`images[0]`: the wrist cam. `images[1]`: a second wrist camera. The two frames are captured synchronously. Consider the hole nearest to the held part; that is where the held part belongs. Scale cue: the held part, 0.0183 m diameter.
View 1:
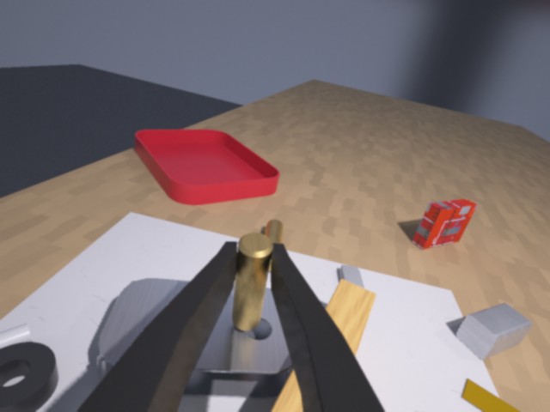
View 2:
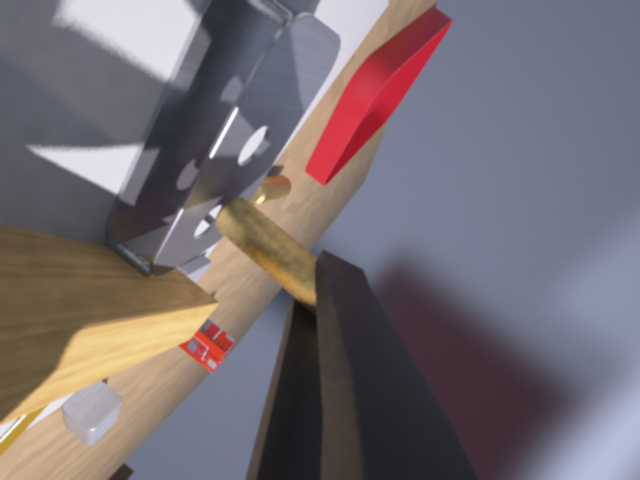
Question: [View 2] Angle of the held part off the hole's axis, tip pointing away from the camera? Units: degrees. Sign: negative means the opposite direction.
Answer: +10
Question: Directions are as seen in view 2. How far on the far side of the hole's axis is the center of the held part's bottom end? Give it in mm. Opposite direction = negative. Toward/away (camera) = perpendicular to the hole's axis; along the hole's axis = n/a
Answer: -1.3
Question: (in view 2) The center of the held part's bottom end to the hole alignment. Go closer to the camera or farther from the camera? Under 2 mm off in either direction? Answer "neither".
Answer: neither
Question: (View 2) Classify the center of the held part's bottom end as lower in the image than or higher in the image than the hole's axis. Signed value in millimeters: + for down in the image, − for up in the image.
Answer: -8.6
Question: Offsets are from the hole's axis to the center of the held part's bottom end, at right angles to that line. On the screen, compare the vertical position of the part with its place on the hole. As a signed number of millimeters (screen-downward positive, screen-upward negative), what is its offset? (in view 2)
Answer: -8.6 mm
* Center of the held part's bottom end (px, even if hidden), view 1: (246, 319)
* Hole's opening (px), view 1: (257, 328)
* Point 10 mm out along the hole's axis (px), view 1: (260, 316)
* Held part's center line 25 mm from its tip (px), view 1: (249, 295)
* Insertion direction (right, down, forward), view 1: [-0.17, 0.87, 0.46]
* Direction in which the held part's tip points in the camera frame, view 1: [-0.13, 0.78, 0.61]
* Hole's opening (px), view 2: (209, 222)
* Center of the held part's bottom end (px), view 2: (227, 211)
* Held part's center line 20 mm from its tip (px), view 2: (261, 239)
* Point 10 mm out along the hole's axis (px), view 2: (227, 236)
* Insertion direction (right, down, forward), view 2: [-0.79, -0.62, 0.04]
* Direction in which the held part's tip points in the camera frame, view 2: [-0.76, -0.61, 0.22]
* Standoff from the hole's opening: 3.6 mm
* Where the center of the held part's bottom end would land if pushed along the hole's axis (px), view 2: (221, 206)
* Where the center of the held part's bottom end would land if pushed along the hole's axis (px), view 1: (245, 323)
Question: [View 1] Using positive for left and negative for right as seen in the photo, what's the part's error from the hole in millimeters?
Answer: +8.5 mm
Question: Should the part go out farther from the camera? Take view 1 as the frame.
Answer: No
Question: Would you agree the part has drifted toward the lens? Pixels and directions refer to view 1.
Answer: No
